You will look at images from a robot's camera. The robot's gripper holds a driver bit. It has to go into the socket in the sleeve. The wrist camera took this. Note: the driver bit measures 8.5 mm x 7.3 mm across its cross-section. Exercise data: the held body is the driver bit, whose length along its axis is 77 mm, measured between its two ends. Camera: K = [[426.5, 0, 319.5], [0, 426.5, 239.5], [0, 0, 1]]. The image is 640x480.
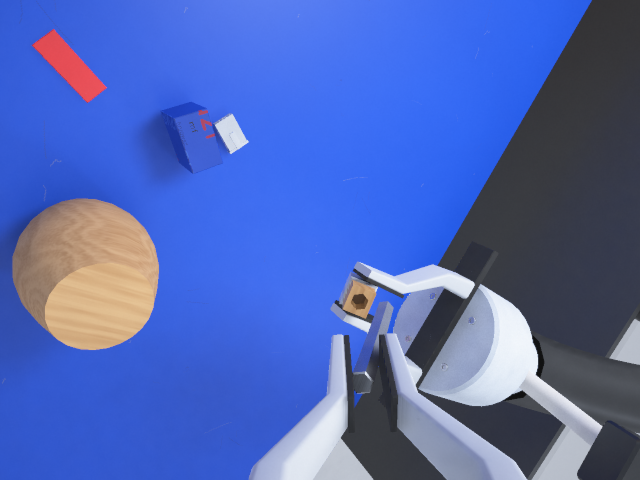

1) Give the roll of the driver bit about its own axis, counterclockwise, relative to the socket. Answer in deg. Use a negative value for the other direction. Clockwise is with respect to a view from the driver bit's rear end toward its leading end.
3
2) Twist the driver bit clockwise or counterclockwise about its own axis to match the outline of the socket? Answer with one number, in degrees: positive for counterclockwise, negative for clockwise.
-3
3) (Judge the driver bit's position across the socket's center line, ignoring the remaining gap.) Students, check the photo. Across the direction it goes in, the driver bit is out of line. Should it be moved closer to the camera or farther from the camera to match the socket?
Closer
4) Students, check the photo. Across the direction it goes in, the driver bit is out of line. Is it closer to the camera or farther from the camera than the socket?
Farther
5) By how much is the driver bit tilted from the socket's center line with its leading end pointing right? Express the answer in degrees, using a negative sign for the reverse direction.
12
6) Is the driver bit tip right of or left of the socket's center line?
right
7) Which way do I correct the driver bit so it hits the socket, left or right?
left
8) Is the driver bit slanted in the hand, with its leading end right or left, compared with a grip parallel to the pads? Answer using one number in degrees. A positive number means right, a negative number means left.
13
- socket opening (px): (359, 301)
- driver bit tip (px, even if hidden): (385, 308)
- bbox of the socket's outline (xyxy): [350, 293, 368, 309]
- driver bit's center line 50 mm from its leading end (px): (372, 349)
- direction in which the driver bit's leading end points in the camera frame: [0.25, -0.16, 0.96]
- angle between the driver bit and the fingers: 18 deg
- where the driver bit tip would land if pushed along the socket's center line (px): (383, 302)
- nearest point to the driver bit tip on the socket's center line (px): (360, 307)
